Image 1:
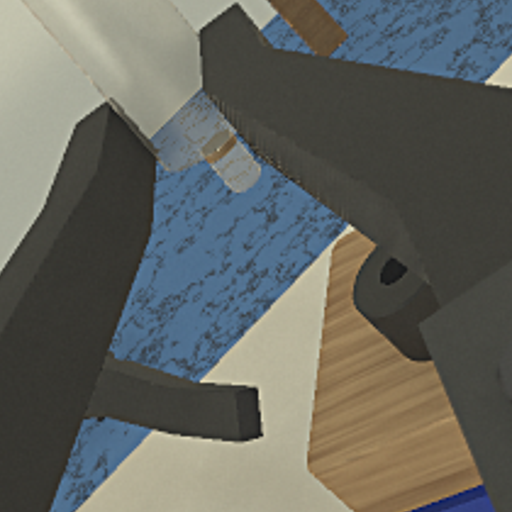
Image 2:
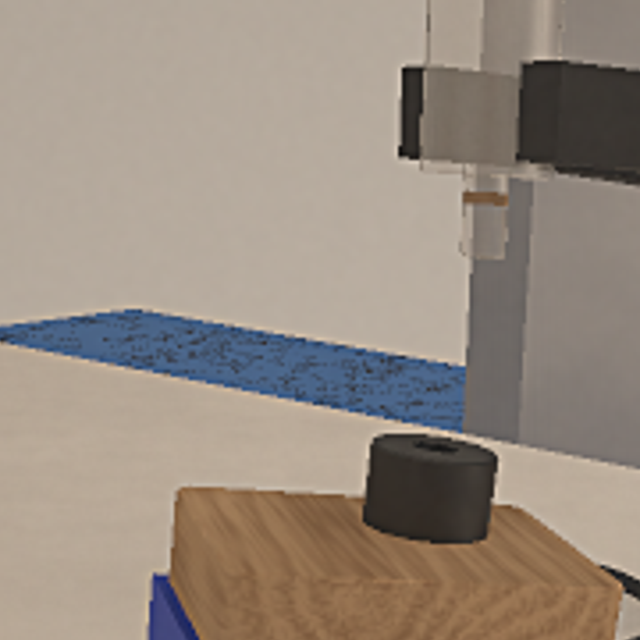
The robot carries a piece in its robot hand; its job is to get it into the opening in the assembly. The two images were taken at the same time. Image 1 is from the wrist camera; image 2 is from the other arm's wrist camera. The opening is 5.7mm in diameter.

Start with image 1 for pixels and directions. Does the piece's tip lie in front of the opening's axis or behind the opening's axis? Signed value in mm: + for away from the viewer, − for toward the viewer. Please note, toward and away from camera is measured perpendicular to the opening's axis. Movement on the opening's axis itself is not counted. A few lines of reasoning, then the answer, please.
Image 1: tip at (248, 181), opening at (394, 268)
Image 2: tip at (482, 258), opening at (435, 447)
Let g be the gap along the axis, d the offset away from image 1's camera, and s the offset downward in image 1
s ≈ 5.7 mm
In image 1 it looks 22.7 mm out along the axis: 0.85 g + 0.52 d - 0.01 s = 22.7
In image 2 it looks 23.2 mm out along the axis: 0.98 g - 0.15 d - 0.12 s = 23.2
Solving: g = 24.9 mm, d = 3.1 mm
Answer: +3.1
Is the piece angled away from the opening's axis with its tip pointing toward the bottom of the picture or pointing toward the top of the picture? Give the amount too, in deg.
6° down
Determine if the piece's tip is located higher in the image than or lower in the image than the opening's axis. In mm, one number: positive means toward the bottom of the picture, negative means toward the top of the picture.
+5.7
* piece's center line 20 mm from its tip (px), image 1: (162, 78)
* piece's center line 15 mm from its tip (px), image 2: (489, 127)
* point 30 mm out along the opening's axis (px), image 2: (466, 207)
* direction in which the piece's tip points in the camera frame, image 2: [-0.06, 0.96, 0.28]
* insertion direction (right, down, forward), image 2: [-0.14, 0.93, 0.33]
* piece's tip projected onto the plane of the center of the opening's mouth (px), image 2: (455, 459)
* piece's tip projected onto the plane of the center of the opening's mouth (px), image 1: (360, 288)
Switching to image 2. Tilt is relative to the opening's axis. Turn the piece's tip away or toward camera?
away
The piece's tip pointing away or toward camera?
toward
